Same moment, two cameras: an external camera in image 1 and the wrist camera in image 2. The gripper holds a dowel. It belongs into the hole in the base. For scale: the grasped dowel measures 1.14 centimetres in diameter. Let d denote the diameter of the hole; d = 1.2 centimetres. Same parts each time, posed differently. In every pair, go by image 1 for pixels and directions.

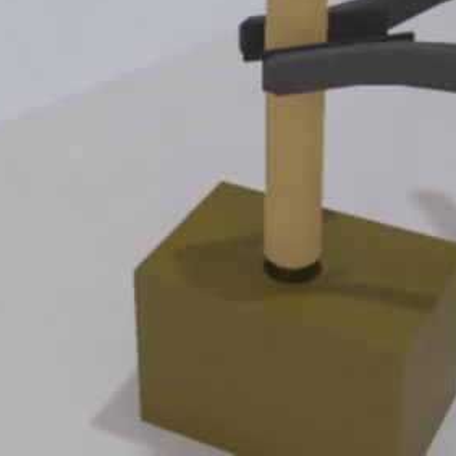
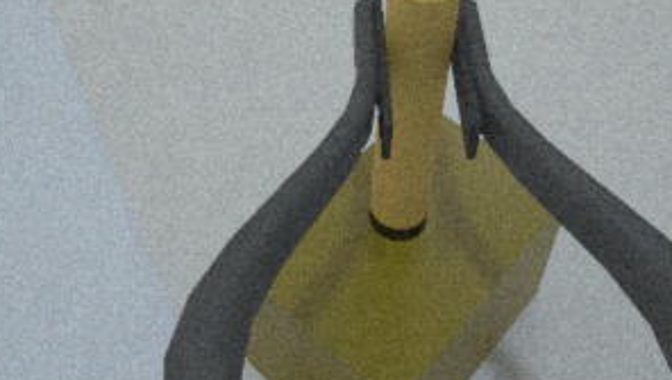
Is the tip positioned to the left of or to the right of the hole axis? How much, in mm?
0.0 mm
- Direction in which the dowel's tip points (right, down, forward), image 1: [0.01, 0.90, 0.44]

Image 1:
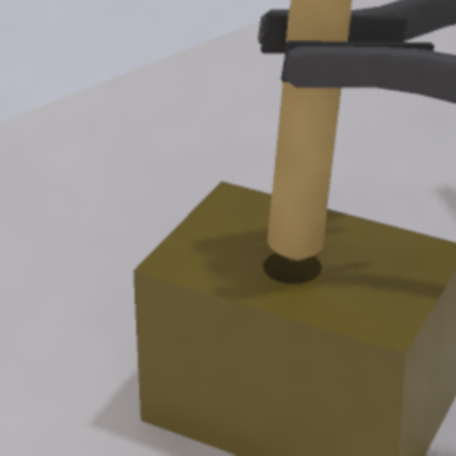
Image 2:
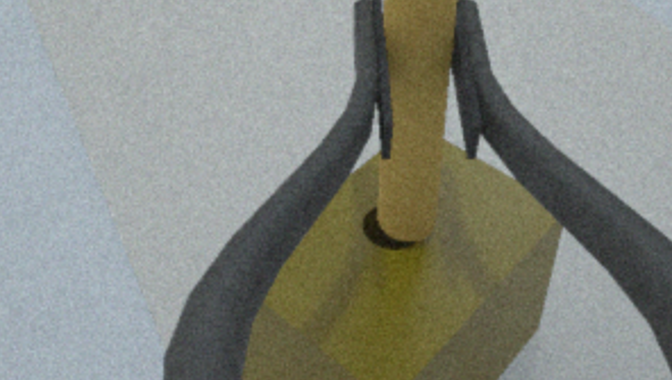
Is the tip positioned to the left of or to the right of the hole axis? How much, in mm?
0.4 mm right
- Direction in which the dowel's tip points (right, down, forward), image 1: [-0.06, 0.89, 0.45]

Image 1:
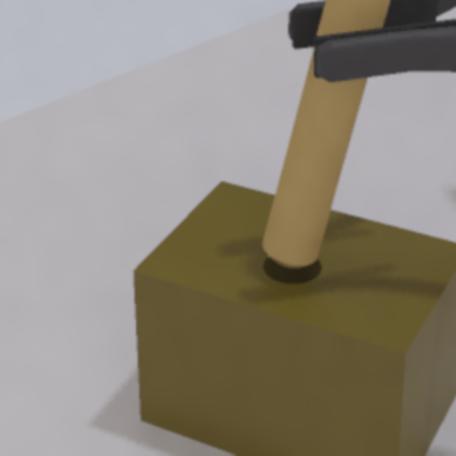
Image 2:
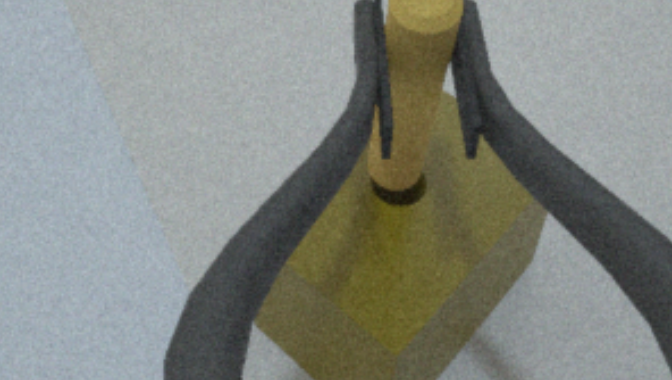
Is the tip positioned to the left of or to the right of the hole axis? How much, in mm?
0.9 mm left
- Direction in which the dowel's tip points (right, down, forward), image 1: [-0.21, 0.90, 0.38]

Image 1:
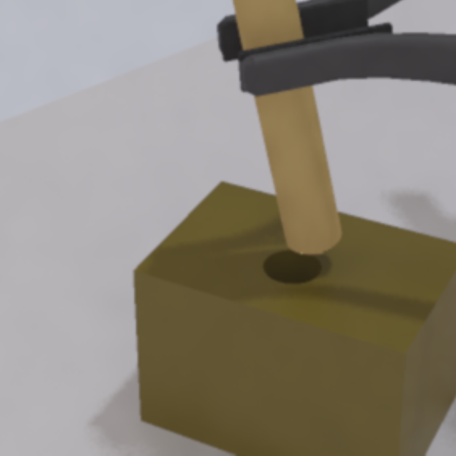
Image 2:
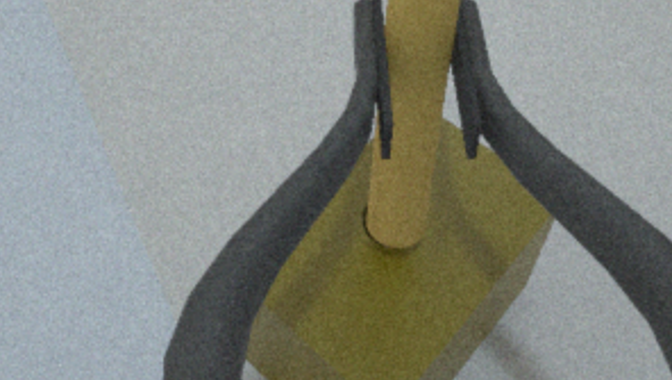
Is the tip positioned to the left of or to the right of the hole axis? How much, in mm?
4.5 mm right
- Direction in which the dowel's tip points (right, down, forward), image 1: [0.21, 0.86, 0.47]
